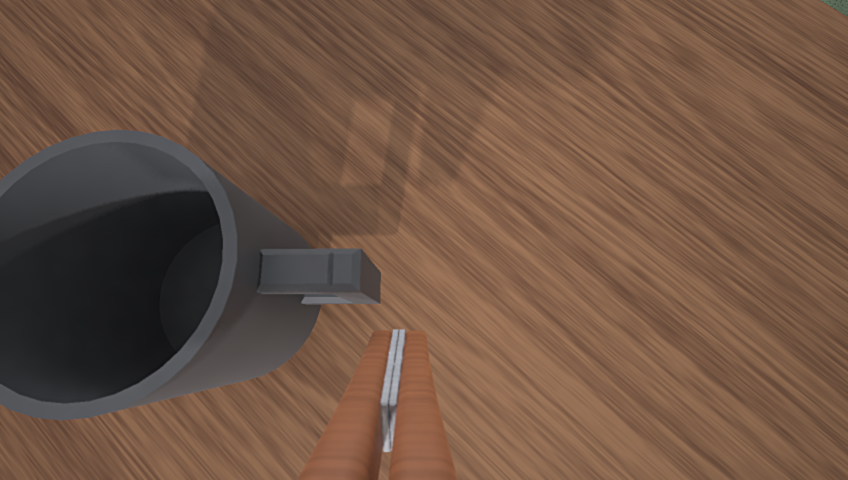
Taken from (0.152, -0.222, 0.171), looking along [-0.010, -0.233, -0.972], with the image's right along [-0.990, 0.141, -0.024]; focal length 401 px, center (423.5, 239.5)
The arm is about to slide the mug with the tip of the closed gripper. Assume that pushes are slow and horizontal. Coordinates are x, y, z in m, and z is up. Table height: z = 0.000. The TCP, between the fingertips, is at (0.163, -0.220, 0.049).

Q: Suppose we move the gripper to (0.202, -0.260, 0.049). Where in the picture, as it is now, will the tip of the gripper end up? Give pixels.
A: (261, 237)

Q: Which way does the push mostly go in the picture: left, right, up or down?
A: left

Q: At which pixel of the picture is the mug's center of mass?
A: (213, 284)

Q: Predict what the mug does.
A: It slides, and turns counterclockwise by about 25° (seen from above).
